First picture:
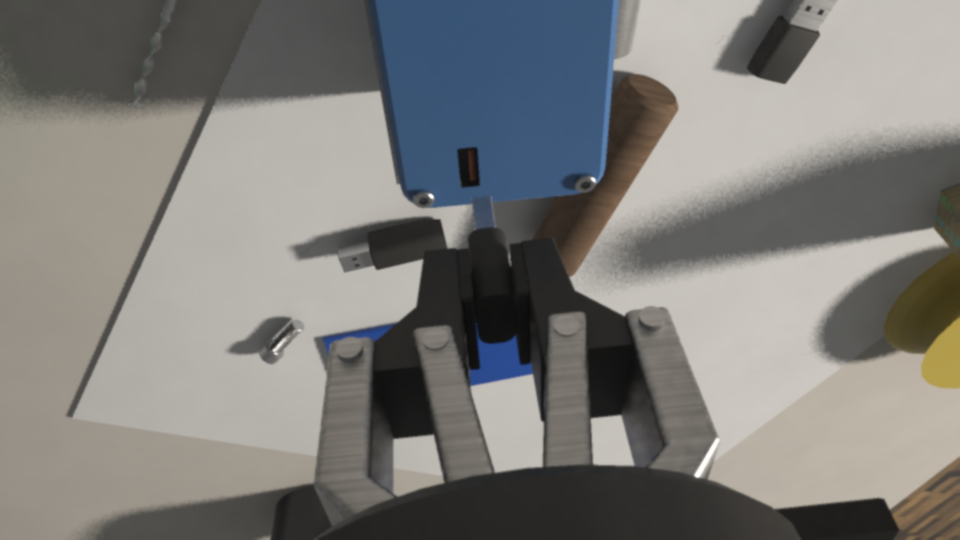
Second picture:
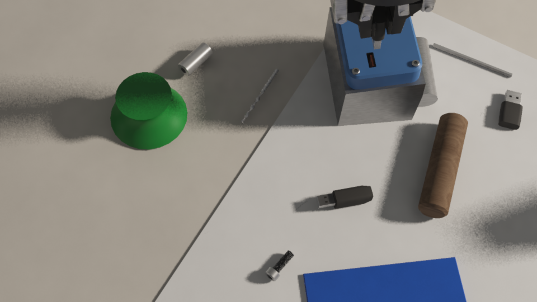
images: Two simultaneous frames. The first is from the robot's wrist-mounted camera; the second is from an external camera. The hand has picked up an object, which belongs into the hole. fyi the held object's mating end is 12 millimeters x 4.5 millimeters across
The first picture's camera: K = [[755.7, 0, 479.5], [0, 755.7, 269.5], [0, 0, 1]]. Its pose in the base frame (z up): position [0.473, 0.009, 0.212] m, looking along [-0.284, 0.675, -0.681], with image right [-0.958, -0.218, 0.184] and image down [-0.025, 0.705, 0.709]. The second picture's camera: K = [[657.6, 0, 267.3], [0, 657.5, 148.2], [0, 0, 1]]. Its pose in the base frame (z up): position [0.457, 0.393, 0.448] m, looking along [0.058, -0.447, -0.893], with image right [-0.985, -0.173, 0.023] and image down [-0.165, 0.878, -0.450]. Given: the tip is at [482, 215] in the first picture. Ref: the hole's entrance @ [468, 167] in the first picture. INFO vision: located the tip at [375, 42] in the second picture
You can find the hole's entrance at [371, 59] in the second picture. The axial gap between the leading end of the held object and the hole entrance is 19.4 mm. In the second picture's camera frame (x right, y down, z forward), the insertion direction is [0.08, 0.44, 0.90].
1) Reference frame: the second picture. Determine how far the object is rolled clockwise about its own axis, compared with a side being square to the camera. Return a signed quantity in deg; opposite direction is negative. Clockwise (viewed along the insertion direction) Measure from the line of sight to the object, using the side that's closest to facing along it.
-16.0
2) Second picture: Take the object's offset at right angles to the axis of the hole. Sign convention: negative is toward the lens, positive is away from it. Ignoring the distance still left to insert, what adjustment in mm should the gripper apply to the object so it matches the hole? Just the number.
-1.7
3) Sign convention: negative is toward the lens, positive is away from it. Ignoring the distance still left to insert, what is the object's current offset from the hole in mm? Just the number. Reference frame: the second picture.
1.7
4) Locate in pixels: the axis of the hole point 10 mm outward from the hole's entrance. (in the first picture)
[471, 194]
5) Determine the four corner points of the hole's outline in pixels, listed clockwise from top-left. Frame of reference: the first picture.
[456, 148], [477, 146], [480, 186], [460, 188]
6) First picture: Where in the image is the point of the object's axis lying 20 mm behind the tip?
[490, 279]
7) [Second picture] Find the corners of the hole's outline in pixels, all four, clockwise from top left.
[366, 53], [373, 52], [376, 66], [369, 67]
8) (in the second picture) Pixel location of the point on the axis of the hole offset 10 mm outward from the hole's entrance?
[372, 51]
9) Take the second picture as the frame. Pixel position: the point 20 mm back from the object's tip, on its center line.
[377, 24]
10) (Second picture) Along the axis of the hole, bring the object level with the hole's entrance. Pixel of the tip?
[373, 58]
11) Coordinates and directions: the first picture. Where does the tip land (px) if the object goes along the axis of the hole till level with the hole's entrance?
[476, 163]
